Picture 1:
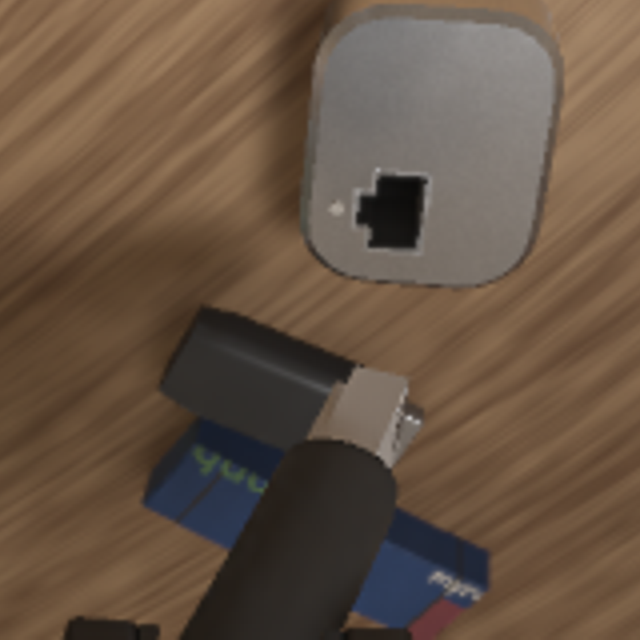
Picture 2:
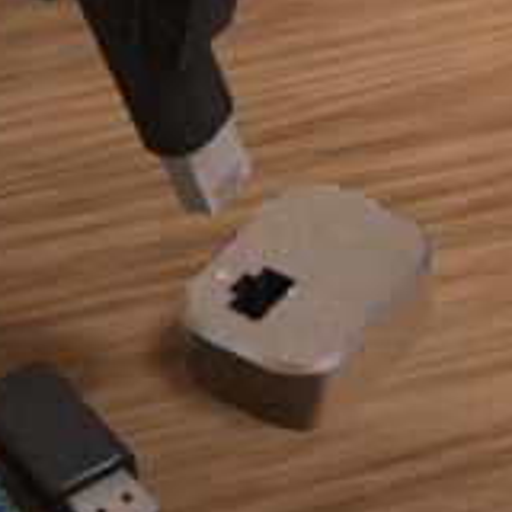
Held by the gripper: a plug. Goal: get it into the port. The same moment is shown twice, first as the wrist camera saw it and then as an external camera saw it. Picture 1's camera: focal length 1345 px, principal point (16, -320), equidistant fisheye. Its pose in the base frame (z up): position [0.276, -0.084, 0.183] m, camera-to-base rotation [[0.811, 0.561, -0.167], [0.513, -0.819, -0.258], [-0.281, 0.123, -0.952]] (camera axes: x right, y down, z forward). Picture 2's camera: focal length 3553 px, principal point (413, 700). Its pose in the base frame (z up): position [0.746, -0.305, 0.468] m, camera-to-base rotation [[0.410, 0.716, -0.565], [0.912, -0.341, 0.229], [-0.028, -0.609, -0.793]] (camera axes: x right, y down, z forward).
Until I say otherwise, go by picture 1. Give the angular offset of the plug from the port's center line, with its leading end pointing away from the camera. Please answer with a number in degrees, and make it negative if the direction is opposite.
-5
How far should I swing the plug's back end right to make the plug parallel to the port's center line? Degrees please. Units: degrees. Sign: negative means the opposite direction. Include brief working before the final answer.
Leading end at (378, 405)
30 mm back along its center line: (291, 582)
If it were straight, that would be at (360, 574)
The difference has a component of 68.5 px left
At about 9.73 px/mm, that's 68.5 / 9.73 = 7.0 mm
Its back end leans asin(7.0 / 30) = 13° that way, so its leading end points right
=> 13
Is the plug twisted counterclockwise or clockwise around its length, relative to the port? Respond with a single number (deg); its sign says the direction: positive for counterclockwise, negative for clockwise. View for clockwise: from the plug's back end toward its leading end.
1
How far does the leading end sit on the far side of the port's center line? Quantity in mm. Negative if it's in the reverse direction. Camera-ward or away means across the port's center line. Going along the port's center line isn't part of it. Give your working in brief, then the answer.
Picture 1: leading end at (378, 405), port at (397, 212)
Picture 2: leading end at (218, 189), port at (261, 294)
Let g be the gap along the axis, d the offset away from picture 1's camera, and s the offset to the right in picture 1
s ≈ -0.7 mm
In picture 1 it looks 23.9 mm out along the axis: 0.49 g + 0.87 d = 23.9
In picture 2 it looks 17.9 mm out along the axis: 0.7 g - 0.58 d - 0.42 s = 17.9
Solving: g = 32.7 mm, d = 9.1 mm
=> 9.1
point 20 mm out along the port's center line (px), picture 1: (393, 289)
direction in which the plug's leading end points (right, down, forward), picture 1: [0.49, -0.22, 0.84]
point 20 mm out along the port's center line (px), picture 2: (254, 212)
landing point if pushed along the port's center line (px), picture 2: (231, 325)
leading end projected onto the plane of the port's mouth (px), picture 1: (389, 266)
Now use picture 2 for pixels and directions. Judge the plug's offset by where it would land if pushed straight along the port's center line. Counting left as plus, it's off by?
5.8 mm
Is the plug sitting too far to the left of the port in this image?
Yes
